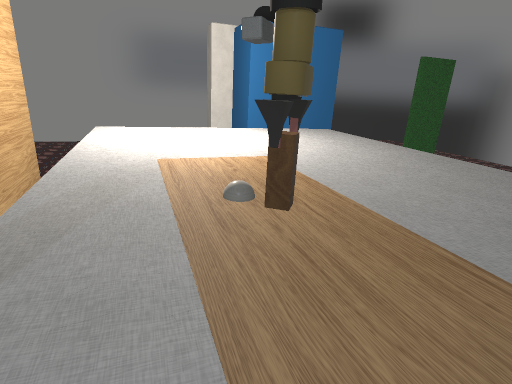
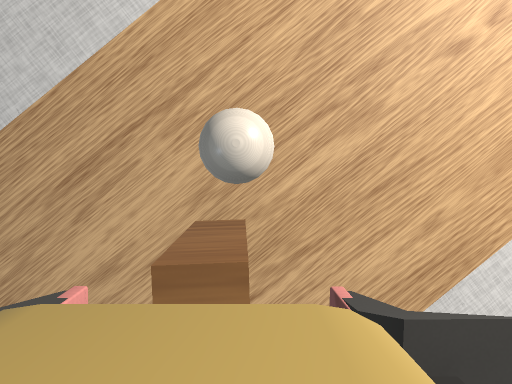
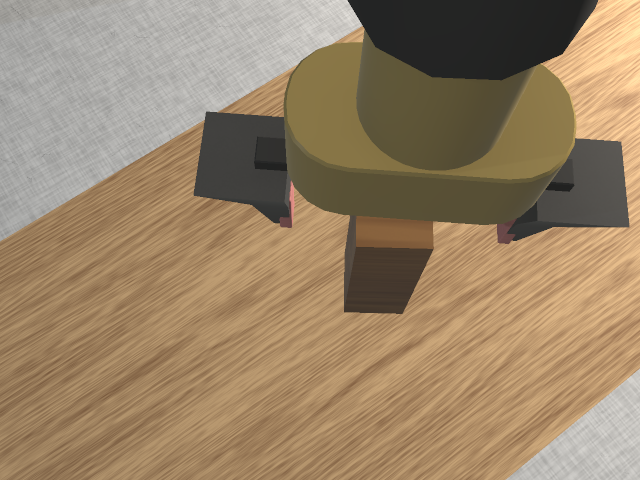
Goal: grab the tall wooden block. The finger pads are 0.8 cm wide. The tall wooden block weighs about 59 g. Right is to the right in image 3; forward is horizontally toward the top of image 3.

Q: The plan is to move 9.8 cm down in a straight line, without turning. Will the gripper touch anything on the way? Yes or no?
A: Yes
